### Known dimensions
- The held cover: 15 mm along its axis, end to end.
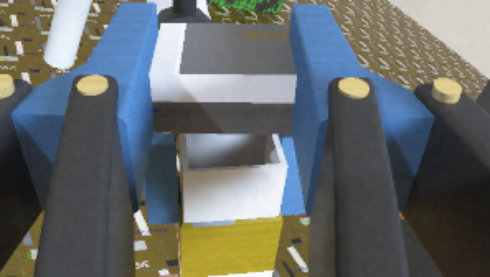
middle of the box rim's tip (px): (231, 145)
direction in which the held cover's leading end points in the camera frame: [-0.01, 0.84, 0.54]

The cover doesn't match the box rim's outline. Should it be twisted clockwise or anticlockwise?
anticlockwise
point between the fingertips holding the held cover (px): (223, 47)
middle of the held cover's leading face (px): (222, 104)

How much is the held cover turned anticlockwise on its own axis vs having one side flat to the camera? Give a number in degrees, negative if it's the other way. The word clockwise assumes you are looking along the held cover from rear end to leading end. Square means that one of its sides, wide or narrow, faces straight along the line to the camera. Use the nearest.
0
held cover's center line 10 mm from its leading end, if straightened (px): (225, 66)

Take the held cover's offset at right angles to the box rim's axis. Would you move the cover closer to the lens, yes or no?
Yes

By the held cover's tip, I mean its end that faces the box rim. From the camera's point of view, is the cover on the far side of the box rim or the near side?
The far side
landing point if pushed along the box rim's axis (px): (221, 139)
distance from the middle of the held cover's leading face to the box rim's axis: 3 mm
